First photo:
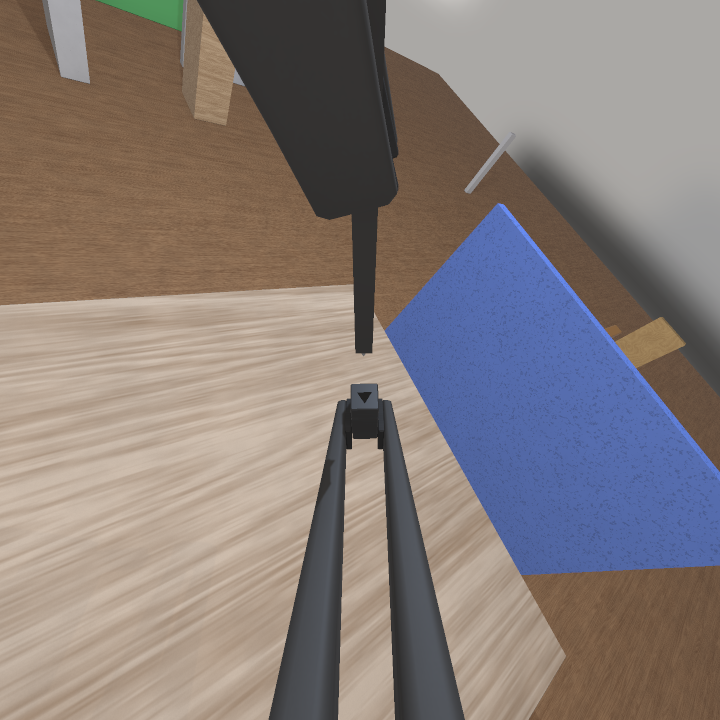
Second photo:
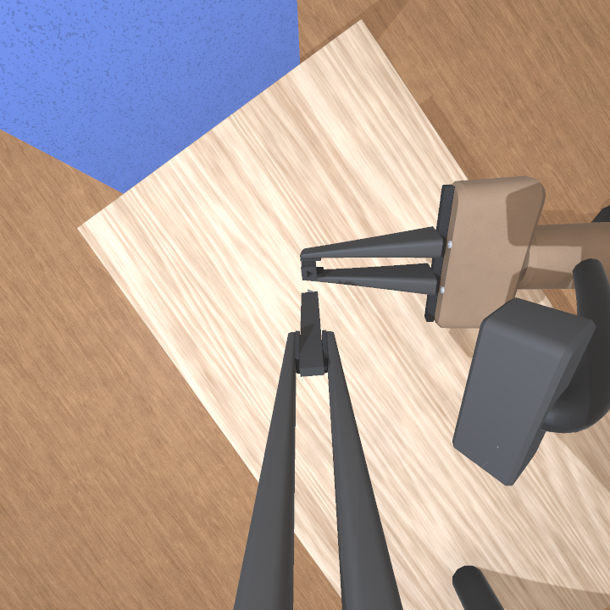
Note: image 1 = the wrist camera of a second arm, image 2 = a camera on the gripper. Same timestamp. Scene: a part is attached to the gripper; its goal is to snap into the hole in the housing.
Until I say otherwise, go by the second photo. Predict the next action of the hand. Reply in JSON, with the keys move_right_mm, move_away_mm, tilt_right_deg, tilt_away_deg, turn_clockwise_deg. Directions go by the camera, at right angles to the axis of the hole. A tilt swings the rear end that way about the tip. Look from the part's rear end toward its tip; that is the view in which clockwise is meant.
{"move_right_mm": -0.1, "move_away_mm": -0.3, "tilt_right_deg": 0, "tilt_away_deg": 0, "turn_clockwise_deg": 0}
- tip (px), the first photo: (363, 350)
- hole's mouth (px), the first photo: (364, 396)
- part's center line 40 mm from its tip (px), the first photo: (364, 233)
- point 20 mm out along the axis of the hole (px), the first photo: (364, 364)
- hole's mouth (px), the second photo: (309, 273)
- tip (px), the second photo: (309, 291)
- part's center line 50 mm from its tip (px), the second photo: (311, 336)
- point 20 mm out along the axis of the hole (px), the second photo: (309, 285)
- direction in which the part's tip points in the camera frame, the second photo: [0.00, -0.50, 0.87]
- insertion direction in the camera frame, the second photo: [0.00, -0.50, 0.86]
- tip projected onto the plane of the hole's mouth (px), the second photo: (309, 274)
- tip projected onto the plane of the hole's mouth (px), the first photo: (363, 396)
